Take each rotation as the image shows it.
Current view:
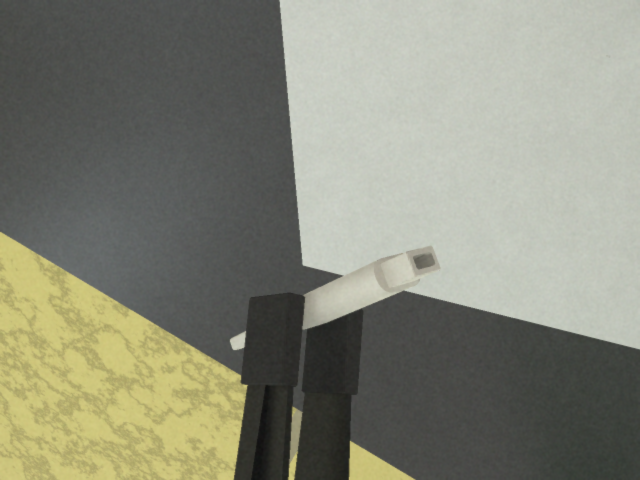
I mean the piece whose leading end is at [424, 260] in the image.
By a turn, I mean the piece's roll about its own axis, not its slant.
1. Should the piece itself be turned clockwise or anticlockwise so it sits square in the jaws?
Clockwise
